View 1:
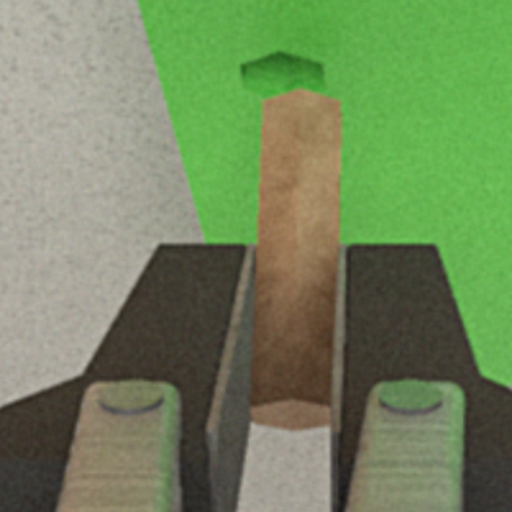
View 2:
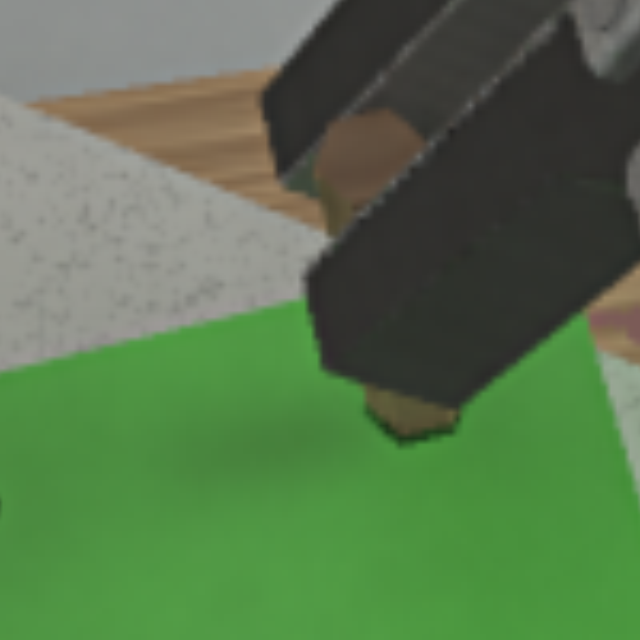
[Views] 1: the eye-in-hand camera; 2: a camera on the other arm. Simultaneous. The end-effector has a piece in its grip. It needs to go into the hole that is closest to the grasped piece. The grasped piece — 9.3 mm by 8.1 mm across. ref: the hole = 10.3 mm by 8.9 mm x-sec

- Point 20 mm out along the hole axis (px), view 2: (390,268)
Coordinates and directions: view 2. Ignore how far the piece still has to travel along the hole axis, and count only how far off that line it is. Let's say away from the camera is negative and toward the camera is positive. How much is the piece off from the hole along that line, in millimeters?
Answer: +2.1 mm
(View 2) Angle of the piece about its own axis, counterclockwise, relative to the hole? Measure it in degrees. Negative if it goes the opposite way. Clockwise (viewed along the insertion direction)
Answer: -1
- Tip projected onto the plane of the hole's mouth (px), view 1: (303,76)
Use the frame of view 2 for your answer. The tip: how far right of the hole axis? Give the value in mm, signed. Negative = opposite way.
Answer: 0.3
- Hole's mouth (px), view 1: (283,77)
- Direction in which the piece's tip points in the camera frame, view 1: [0.00, -0.89, 0.46]
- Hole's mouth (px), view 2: (416,399)
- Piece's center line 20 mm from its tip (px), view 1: (297,286)
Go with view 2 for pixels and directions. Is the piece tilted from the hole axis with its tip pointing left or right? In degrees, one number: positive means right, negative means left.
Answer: 0
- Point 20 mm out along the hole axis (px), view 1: (278,246)
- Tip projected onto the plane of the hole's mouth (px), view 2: (422,418)
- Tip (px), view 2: (417,391)
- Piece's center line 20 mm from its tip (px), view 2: (390,256)
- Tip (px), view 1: (302,112)
